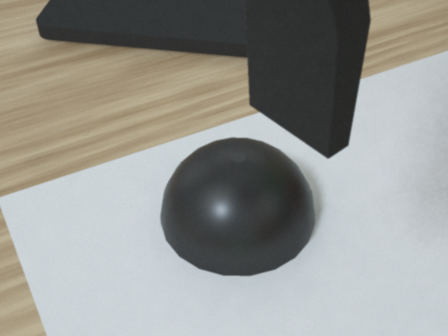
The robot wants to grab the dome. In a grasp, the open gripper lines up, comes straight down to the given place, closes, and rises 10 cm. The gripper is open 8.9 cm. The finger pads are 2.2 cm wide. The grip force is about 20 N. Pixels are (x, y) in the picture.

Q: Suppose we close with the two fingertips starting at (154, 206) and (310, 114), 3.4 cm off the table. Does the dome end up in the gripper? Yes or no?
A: No
